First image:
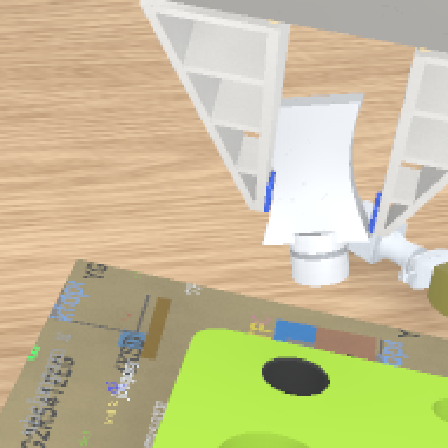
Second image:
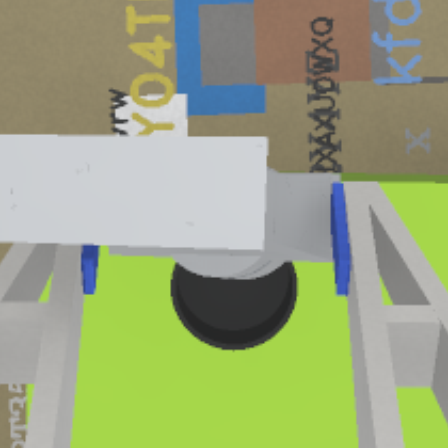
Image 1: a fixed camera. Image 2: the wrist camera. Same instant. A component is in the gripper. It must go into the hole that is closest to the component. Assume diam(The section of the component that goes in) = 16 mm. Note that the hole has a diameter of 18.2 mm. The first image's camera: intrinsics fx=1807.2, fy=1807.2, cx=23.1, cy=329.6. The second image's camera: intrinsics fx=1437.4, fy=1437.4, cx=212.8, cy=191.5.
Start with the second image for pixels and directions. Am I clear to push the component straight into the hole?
No. Swing the component's back end 15.3° right and 10.0° toward the bottom of the picture, pivoting on its leading end. Shift the component 1.2 mm left and 13.6 mm toward the bottom of the picture. Then slide it straight in.
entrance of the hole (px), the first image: (295, 376)
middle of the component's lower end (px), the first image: (321, 277)
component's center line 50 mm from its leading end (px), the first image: (307, 106)
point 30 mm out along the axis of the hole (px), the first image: (313, 287)
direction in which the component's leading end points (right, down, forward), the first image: [0.13, 0.93, 0.33]
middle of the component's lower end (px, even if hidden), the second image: (245, 220)
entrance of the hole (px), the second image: (234, 287)
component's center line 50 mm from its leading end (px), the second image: (126, 191)
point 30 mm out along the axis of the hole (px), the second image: (236, 324)
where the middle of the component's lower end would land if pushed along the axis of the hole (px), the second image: (242, 200)
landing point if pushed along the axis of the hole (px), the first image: (305, 352)

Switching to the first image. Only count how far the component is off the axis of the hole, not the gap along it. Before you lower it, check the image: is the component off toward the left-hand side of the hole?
No
